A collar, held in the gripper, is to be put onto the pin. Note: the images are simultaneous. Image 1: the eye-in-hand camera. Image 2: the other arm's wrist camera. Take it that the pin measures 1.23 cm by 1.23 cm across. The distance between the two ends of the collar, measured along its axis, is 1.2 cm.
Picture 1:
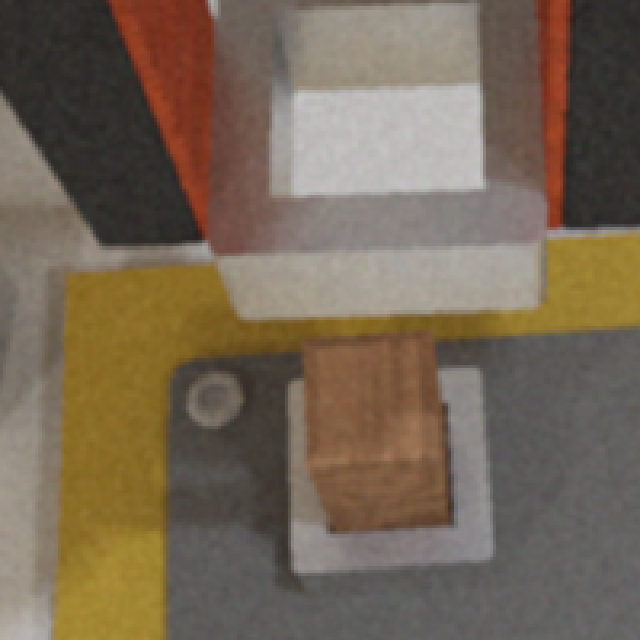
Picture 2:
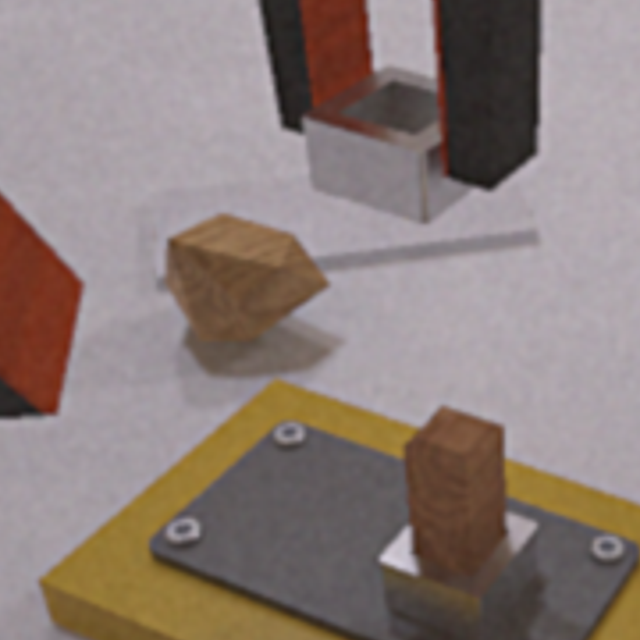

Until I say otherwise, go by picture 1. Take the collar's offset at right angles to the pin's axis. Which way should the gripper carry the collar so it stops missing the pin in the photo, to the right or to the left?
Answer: It should carry it to the left.
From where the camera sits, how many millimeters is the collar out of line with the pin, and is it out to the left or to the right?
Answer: 5 mm, to the right
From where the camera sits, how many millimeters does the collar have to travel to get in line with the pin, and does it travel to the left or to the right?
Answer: 5 mm, to the left
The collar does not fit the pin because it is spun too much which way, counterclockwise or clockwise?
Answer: clockwise
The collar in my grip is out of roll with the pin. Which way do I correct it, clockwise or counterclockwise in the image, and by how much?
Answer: Counterclockwise, by 2°.
